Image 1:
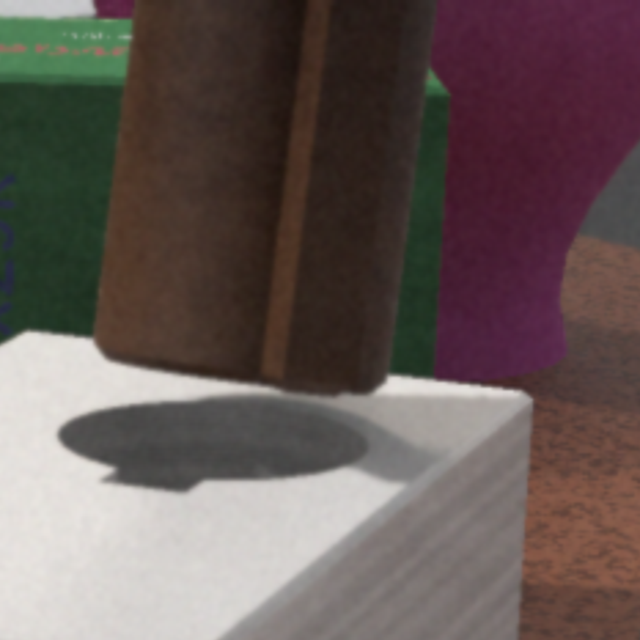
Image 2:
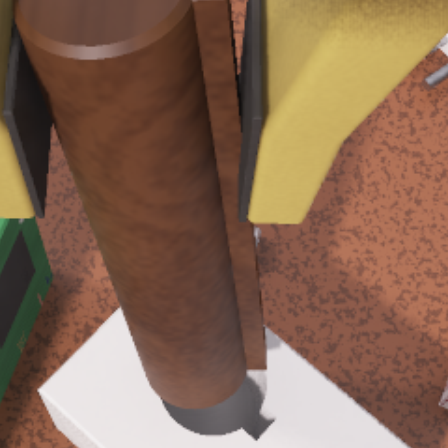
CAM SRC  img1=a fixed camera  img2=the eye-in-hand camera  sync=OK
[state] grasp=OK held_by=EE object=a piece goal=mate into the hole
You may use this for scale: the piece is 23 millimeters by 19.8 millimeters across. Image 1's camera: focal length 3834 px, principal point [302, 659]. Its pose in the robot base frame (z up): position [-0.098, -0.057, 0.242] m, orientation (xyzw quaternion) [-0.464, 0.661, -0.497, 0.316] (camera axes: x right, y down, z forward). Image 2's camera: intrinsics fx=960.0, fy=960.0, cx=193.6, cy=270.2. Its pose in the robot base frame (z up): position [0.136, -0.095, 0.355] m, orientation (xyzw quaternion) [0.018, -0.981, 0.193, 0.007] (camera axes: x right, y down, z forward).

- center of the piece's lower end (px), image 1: [238, 376]
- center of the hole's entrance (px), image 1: [213, 439]
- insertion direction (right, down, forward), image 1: [-0.04, 0.95, 0.31]
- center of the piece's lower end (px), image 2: [197, 361]
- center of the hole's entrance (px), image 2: [212, 382]
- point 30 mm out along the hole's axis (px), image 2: [219, 331]
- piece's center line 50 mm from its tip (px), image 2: [159, 211]
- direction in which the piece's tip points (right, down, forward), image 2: [0.11, 0.51, 0.85]
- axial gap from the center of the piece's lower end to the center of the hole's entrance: 3.4 mm
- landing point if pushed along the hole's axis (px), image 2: [196, 367]
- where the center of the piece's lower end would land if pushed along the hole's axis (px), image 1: [236, 425]

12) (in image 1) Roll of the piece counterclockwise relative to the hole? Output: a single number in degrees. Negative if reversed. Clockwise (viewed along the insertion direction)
41

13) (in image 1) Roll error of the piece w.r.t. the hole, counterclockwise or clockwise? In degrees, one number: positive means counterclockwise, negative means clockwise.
41

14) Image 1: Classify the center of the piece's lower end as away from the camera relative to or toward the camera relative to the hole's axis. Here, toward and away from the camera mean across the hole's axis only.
away

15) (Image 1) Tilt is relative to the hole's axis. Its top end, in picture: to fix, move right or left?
left

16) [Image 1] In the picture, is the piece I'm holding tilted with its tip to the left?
Yes

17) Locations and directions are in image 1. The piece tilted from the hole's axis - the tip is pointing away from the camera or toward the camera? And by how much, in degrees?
toward, 10 degrees

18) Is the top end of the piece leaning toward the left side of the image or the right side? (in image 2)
Left side

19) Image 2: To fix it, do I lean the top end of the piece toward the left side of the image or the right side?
Right side

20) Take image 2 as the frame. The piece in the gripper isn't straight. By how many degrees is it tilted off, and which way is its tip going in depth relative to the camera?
8°, tip toward the camera
